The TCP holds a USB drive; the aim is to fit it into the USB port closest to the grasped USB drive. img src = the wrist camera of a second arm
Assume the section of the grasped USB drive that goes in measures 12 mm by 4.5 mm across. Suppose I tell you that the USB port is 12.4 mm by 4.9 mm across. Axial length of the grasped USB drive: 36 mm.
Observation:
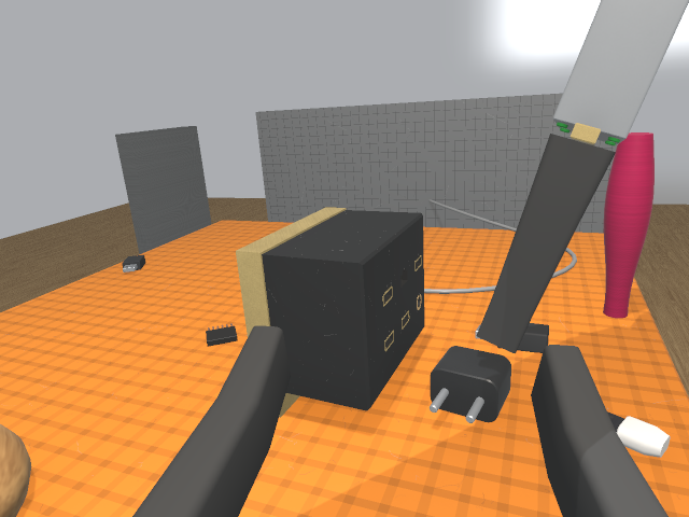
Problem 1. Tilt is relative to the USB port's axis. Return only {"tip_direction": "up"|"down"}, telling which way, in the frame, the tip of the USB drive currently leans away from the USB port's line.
{"tip_direction": "down"}
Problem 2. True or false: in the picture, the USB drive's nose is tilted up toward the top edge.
False
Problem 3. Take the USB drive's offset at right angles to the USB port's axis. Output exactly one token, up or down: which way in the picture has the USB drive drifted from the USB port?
down
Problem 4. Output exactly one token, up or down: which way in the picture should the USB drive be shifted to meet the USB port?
up
